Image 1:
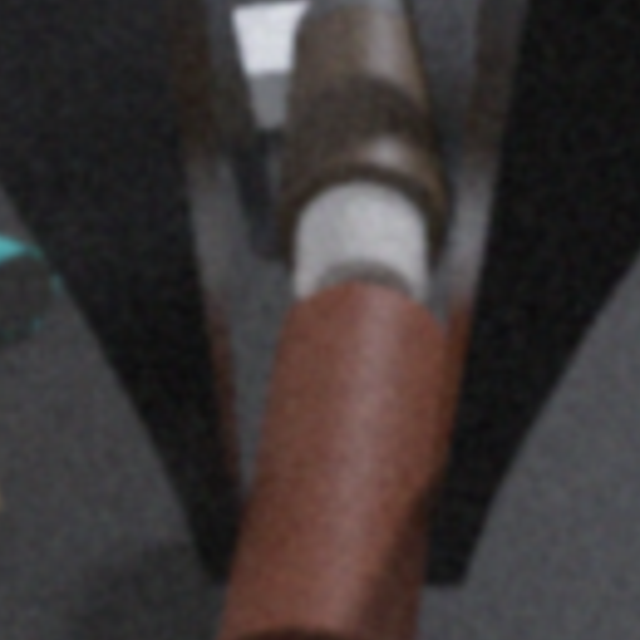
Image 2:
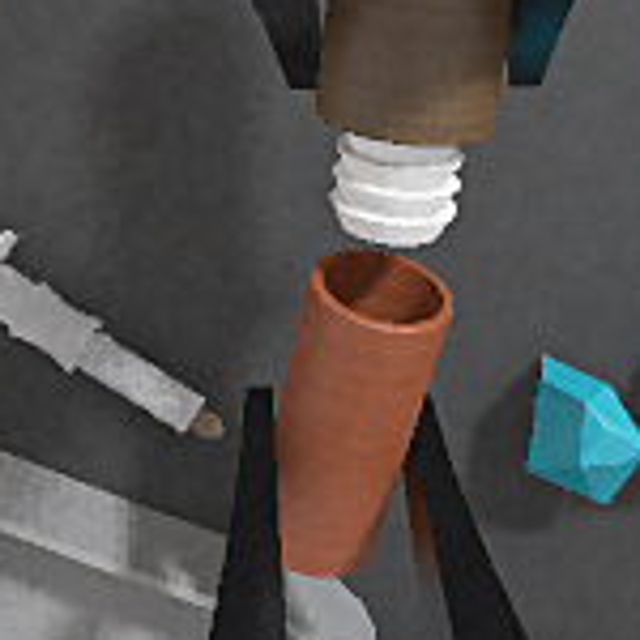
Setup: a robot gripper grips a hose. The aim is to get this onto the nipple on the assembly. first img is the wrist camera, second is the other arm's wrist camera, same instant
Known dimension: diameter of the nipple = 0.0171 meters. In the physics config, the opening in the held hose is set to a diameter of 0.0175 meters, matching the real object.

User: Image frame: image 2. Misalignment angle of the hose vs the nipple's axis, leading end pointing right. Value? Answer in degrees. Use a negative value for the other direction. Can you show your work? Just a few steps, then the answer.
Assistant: Leading end at (383, 287)
30 mm back along its center line: (337, 450)
If it were straight, that would be at (360, 468)
The difference has a component of 25.4 px left
At about 6.61 px/mm, that's 25.4 / 6.61 = 3.8 mm
Its rear end leans asin(3.8 / 30) = 7° that way, so its leading end points right
Answer: 7

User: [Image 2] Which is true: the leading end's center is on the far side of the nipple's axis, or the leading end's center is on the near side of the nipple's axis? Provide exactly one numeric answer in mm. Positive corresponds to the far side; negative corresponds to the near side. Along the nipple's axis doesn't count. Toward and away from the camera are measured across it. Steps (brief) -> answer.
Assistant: Image 2: leading end at (383, 287), nipple at (390, 226)
Image 1: leading end at (362, 341), nipple at (361, 299)
Let g be the gap along the axis, d the offset away from image 2's camera, and s the offset to the right in image 2
s ≈ 0.1 mm
In image 2 it looks 8.5 mm out along the axis: 0.93 g - 0.36 d = 8.5
In image 1 it looks 5.2 mm out along the axis: 0.59 g + 0.8 d - 0.12 s = 5.2
Solving: g = 9.1 mm, d = -0.2 mm
Answer: -0.2

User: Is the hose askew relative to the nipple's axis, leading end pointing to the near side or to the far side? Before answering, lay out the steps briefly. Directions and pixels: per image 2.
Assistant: Leading end at (383, 287)
30 mm back along its center line: (337, 450)
If it were straight, that would be at (360, 468)
The difference has a component of 12.2 px to the far side
At about 3.57 px/mm, that's 12.2 / 3.57 = 3.4 mm
Its rear end leans asin(3.4 / 30) = 7° that way, so its leading end points to the near side
Answer: near side
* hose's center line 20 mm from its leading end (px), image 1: (344, 465)
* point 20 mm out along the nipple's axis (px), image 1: (362, 399)
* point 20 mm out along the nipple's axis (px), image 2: (373, 356)
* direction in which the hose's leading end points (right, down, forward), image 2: [0.25, -0.84, -0.47]
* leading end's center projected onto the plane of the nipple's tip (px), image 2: (390, 226)
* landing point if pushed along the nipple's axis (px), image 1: (362, 298)
